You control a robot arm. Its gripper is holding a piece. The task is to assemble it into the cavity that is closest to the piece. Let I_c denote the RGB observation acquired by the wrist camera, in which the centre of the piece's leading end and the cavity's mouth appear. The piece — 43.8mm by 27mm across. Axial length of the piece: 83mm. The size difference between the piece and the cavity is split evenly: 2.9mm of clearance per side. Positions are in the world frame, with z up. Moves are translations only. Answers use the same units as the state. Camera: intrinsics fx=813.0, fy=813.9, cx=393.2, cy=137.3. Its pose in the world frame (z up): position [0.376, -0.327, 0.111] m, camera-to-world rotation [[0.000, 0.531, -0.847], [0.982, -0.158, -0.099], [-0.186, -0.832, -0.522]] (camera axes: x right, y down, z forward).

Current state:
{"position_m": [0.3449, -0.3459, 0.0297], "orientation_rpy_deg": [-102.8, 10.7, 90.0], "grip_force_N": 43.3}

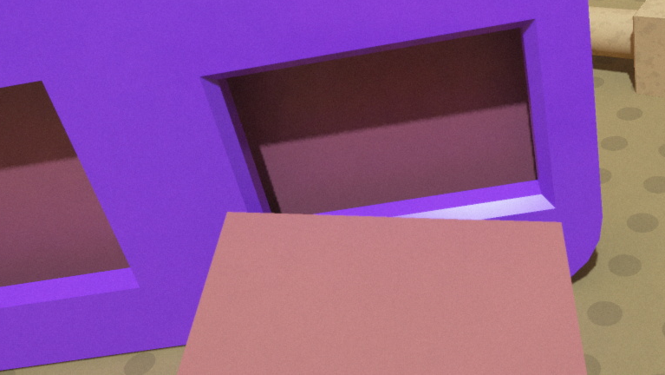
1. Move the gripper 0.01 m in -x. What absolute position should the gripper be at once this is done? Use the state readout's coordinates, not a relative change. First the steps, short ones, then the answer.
Now at [0.3449, -0.3459, 0.0297]
Move by [-0.0100, 0.0000, 0.0000]
x: 0.3449 - 0.0100 = 0.3349
y: -0.3459 + 0.0000 = -0.3459
z: 0.0297 + 0.0000 = 0.0297
=> [0.3349, -0.3459, 0.0297]
